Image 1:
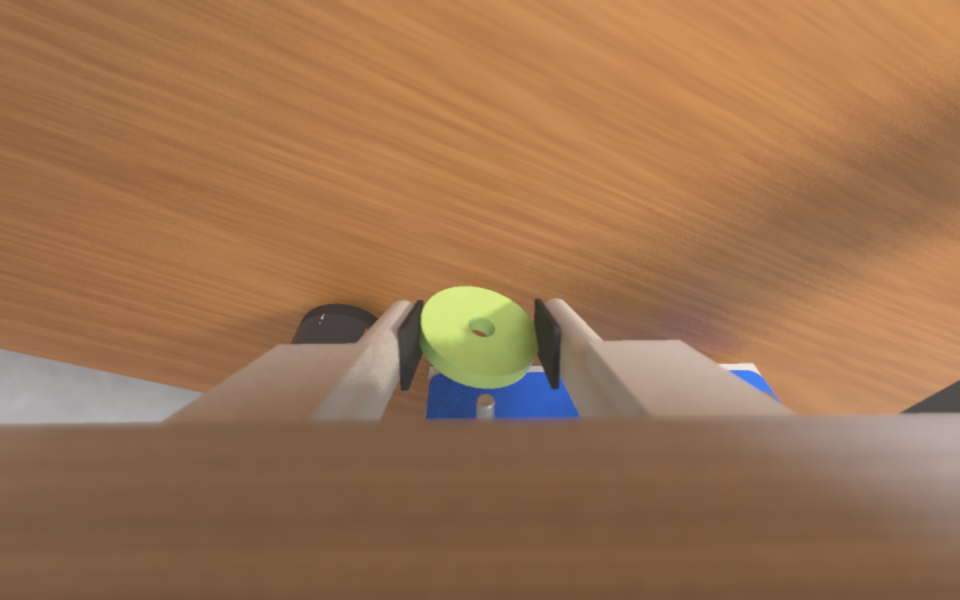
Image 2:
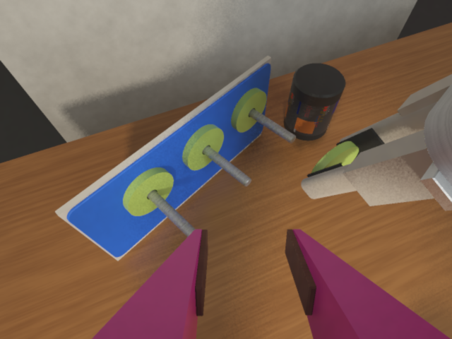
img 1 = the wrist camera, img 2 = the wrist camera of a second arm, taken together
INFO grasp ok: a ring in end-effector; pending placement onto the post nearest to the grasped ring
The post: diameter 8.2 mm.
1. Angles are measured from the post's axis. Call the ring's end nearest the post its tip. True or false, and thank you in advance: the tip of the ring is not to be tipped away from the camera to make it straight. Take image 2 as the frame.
True

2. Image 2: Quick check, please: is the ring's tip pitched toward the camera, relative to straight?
No

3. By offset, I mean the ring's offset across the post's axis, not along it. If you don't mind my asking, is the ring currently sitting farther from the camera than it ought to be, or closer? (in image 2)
farther
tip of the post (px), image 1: (485, 400)
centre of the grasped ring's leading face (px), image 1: (476, 339)
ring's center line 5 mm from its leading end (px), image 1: (480, 330)
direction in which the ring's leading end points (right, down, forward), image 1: [-0.26, 0.73, 0.63]
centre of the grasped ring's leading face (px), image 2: (331, 160)
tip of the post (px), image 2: (293, 140)
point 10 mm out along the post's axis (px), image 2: (302, 145)
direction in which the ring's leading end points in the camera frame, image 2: [-0.51, -0.71, 0.49]
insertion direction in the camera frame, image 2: [-0.72, -0.58, 0.38]
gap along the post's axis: 37.8 mm
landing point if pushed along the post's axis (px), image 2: (295, 137)
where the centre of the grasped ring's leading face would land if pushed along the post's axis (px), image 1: (477, 400)
